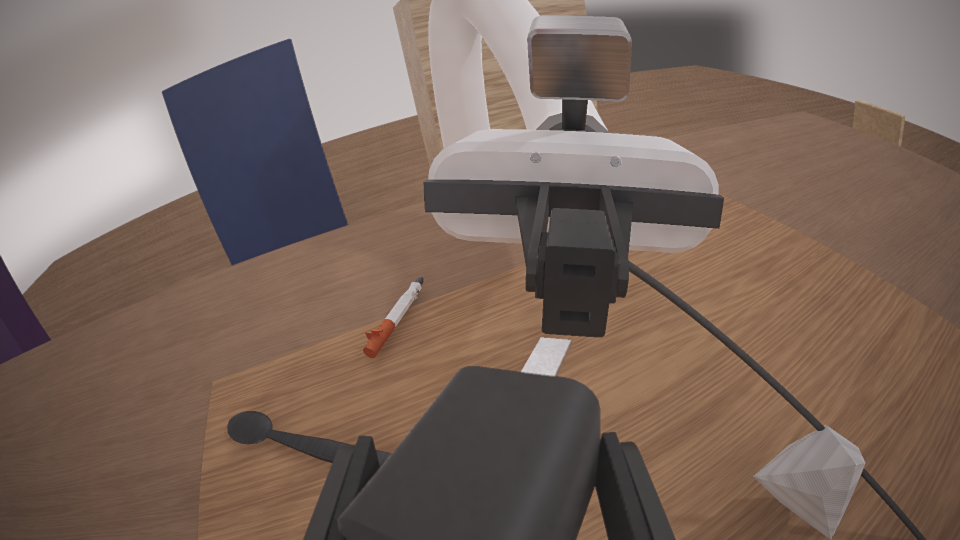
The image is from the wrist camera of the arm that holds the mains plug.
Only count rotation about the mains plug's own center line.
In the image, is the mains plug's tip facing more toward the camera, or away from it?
away
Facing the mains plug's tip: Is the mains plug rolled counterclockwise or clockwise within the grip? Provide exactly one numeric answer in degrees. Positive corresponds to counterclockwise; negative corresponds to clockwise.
-10
